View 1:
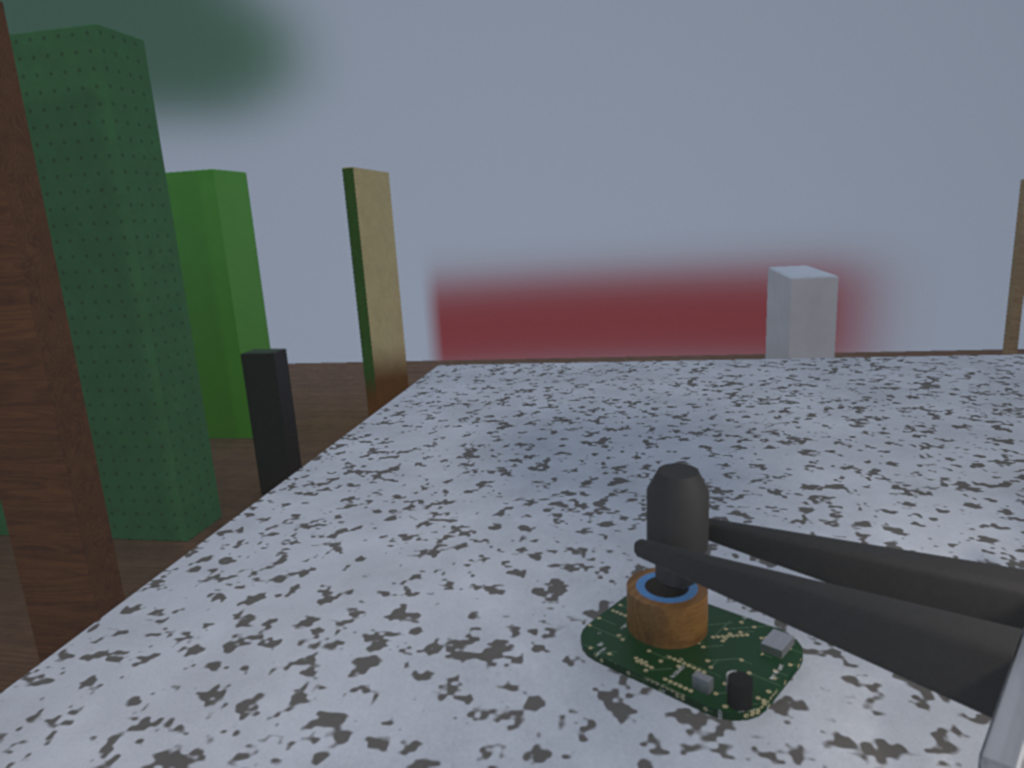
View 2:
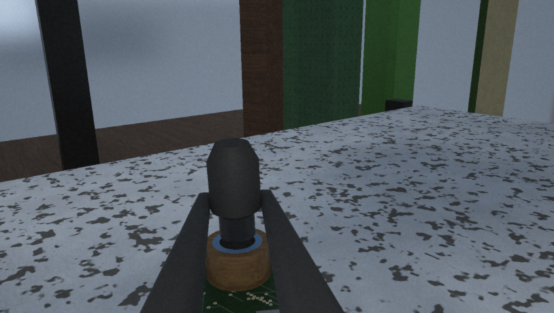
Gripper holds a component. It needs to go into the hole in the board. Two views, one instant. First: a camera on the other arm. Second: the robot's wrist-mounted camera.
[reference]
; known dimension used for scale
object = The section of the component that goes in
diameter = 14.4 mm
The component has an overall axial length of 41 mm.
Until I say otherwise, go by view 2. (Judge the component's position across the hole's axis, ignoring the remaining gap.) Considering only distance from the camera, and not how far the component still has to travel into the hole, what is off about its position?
It is too close to the camera

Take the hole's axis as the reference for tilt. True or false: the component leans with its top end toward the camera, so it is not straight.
True

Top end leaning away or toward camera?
toward

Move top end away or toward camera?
away
